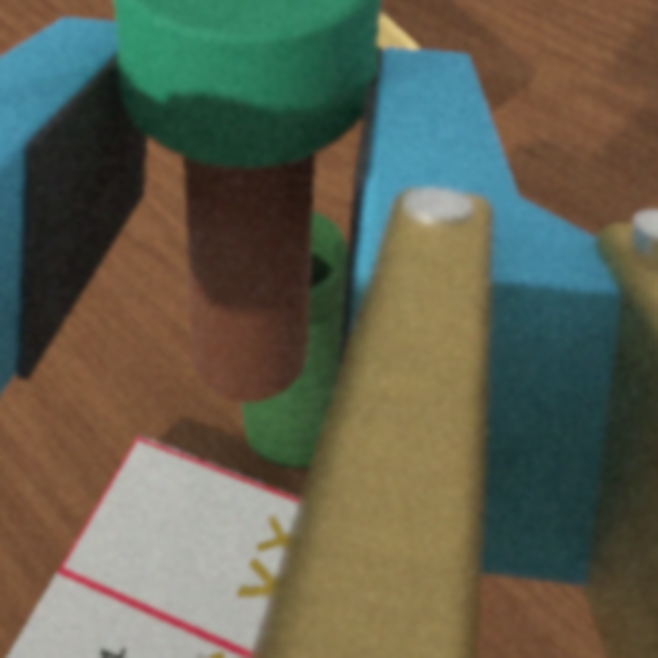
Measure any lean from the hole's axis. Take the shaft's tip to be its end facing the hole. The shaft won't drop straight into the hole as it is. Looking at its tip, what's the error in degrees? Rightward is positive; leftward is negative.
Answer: -3°
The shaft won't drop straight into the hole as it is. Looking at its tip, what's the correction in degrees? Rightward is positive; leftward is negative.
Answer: +3°
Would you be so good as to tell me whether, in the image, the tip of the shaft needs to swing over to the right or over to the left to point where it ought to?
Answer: It needs to swing 3° over to the right.
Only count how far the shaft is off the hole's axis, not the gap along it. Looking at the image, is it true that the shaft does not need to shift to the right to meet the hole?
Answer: No
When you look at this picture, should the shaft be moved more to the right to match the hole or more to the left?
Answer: right
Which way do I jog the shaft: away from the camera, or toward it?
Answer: away
